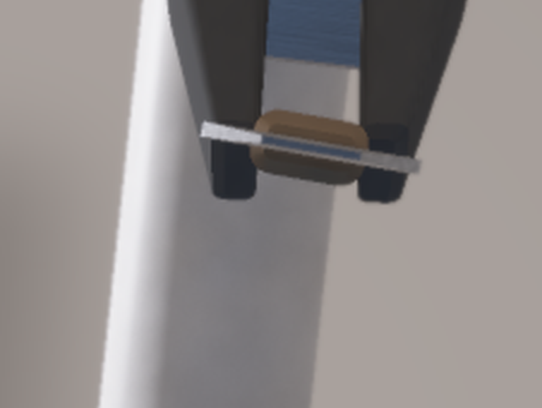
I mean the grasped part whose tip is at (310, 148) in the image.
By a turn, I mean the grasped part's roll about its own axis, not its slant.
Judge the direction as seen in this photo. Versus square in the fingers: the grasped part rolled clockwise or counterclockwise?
clockwise
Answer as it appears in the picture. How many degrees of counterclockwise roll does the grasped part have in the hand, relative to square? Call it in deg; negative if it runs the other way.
-8.8
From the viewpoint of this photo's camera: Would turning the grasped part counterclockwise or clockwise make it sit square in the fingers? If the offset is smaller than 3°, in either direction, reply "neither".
counterclockwise
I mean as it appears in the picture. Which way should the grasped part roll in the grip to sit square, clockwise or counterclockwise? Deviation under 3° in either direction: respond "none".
counterclockwise
